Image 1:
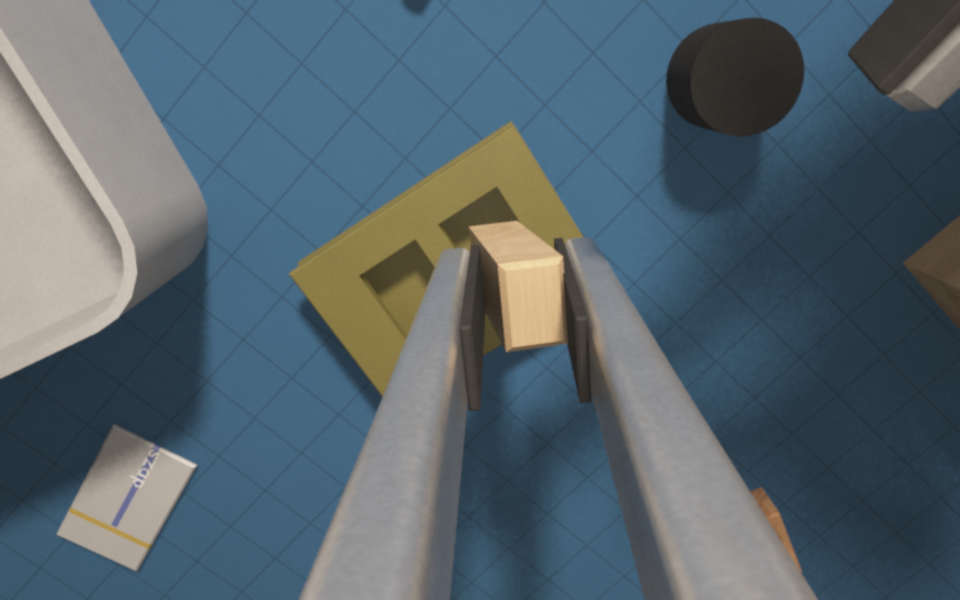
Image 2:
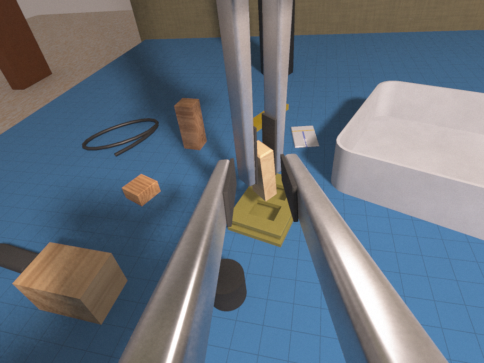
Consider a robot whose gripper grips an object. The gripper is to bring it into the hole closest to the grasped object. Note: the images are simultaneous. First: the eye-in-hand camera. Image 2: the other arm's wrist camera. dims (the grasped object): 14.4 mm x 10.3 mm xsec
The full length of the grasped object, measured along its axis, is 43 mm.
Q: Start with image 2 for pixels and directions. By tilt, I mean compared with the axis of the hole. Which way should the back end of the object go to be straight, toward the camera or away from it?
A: Away from the camera, by 7°.
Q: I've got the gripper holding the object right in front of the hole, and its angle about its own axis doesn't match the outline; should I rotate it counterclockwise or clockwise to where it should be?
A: Rotate it 28° counterclockwise.
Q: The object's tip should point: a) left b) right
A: a
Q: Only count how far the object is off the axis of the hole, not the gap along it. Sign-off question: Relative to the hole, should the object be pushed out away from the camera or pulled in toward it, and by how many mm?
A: Out away from the camera, 1.1 mm
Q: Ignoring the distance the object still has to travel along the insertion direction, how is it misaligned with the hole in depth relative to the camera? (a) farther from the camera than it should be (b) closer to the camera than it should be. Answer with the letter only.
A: b
